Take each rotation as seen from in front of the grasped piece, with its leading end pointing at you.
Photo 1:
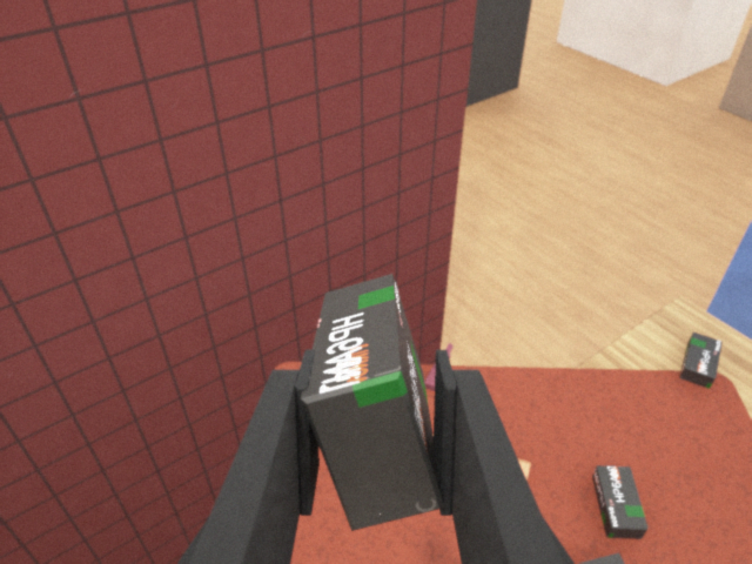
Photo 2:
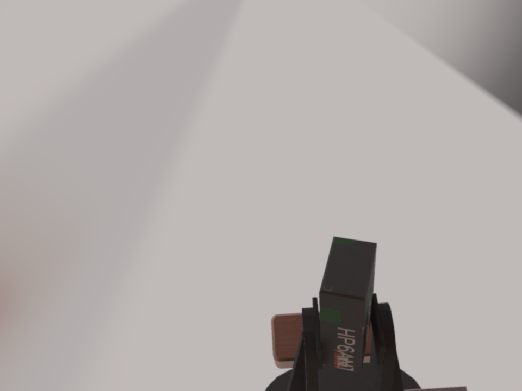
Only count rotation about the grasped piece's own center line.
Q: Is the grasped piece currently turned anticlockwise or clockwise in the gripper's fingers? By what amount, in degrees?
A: 17 degrees clockwise
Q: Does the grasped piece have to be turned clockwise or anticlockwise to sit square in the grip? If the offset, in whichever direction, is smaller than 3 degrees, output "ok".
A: anticlockwise
